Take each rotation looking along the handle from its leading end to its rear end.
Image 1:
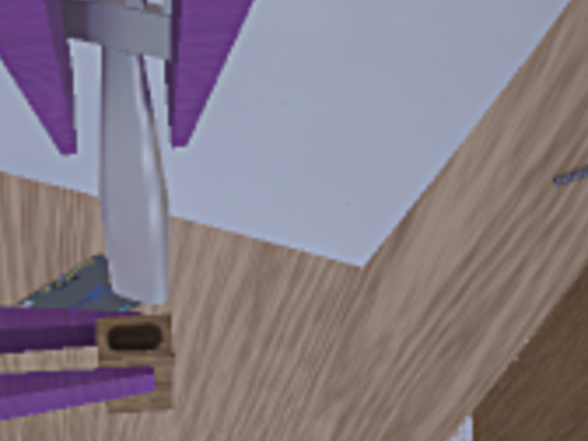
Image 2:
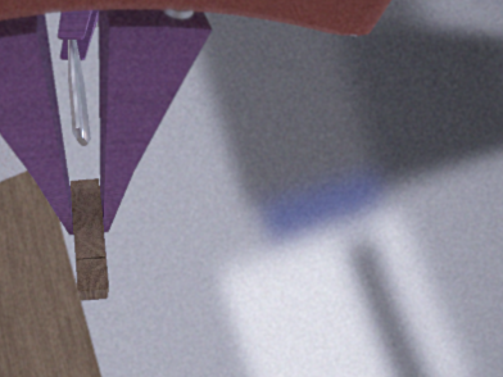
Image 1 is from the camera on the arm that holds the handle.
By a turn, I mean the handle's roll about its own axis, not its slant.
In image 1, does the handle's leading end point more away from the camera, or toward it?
away
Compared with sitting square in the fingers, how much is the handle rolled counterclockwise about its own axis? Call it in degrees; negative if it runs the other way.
21
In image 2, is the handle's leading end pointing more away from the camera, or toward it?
toward
